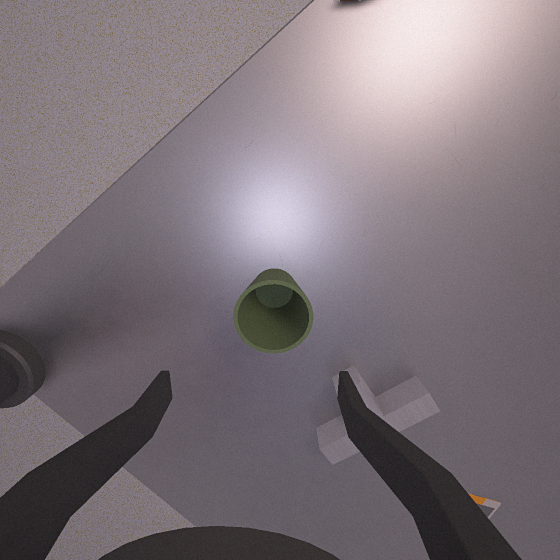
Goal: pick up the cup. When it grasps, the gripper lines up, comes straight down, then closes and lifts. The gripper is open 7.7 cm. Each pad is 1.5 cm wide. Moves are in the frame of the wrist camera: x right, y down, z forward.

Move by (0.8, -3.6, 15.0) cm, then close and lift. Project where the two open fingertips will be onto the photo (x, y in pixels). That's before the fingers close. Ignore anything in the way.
(237, 292) and (315, 292)

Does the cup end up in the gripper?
Yes.
